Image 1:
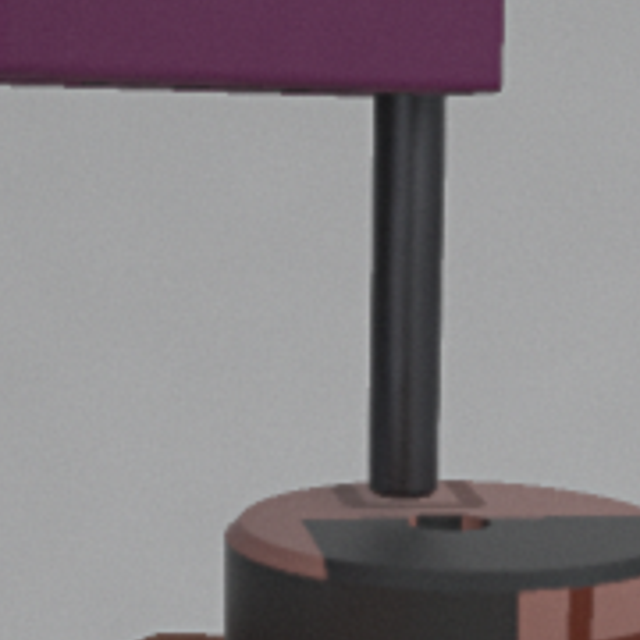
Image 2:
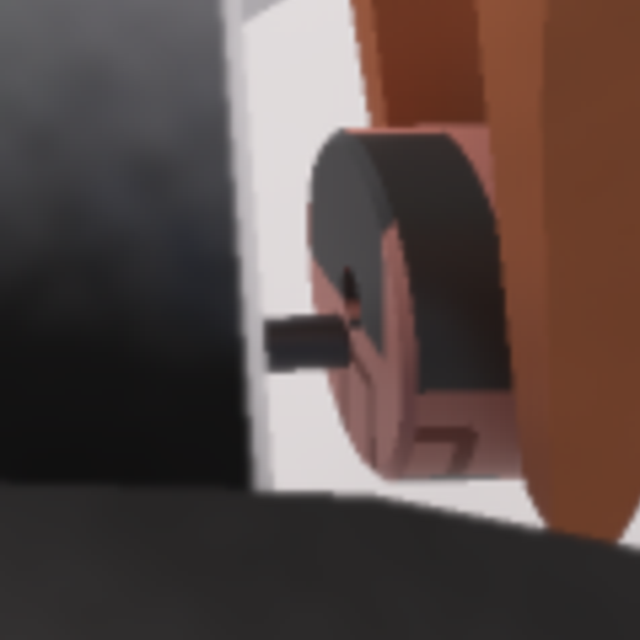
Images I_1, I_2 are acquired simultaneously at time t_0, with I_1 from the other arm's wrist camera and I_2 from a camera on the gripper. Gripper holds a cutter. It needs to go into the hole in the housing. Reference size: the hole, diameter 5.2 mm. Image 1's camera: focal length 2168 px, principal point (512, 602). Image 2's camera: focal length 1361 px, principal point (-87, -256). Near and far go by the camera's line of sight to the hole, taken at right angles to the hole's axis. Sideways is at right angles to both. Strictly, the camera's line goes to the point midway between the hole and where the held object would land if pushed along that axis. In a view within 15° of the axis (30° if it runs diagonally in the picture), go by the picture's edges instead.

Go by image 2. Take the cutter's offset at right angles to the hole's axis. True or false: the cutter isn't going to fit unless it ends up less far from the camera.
False
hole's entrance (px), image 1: (449, 521)
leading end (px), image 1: (402, 494)
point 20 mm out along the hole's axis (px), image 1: (459, 186)
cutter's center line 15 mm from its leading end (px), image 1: (407, 246)
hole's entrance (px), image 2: (351, 299)
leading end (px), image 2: (346, 340)
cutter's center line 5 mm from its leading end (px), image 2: (286, 344)
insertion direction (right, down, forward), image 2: [1.00, -0.03, -0.02]
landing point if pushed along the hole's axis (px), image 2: (360, 340)
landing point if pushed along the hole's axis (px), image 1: (402, 514)
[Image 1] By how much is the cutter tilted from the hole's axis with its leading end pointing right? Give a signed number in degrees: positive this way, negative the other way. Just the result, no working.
0.3
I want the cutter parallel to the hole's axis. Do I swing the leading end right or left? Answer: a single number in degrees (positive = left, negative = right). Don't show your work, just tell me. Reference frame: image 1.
0.3
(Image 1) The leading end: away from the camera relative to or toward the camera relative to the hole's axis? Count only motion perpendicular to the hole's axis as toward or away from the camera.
away
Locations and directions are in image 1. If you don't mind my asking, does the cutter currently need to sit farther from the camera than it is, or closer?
closer
